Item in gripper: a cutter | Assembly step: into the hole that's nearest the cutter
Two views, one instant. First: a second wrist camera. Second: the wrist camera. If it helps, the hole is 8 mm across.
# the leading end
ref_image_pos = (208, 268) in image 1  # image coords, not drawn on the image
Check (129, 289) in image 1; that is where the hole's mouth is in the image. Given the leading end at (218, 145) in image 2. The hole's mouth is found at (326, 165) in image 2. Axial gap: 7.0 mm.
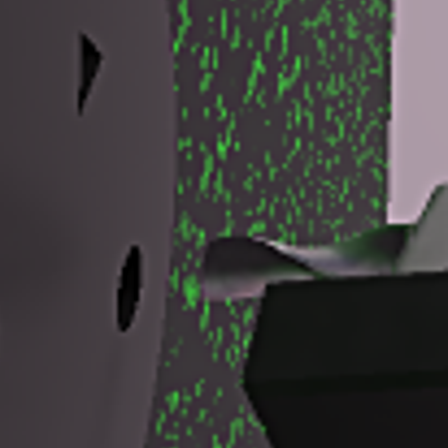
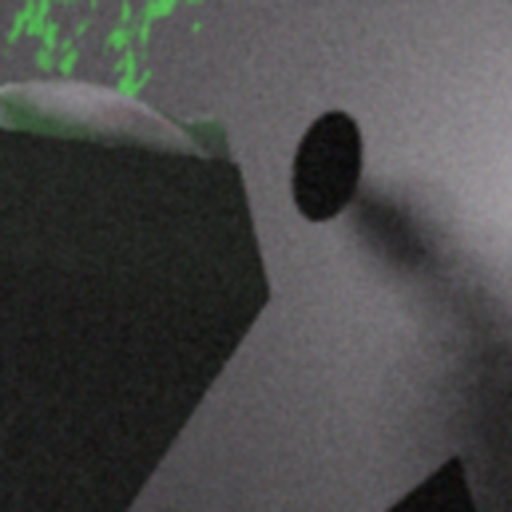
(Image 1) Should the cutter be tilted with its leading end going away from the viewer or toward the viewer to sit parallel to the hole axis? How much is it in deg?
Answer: toward, 10°

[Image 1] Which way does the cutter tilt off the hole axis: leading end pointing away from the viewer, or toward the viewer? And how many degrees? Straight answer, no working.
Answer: away, 10°

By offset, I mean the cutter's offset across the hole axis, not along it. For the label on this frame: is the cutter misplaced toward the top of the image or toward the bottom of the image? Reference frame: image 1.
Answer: Top

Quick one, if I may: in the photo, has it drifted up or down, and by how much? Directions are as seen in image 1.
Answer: Up, 2.3 mm

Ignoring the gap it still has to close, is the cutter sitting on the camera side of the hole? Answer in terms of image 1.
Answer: Yes

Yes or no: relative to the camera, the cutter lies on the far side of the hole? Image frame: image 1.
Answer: No
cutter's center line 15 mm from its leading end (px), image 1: (369, 258)
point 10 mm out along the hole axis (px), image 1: (240, 296)
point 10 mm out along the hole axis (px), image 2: (204, 126)
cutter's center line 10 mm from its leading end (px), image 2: (81, 125)
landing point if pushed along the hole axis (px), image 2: (302, 172)
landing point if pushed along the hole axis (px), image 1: (130, 263)

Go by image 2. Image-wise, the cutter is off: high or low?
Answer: Low

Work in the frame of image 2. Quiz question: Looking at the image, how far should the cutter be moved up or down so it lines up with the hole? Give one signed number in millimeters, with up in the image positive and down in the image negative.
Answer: +0.9 mm
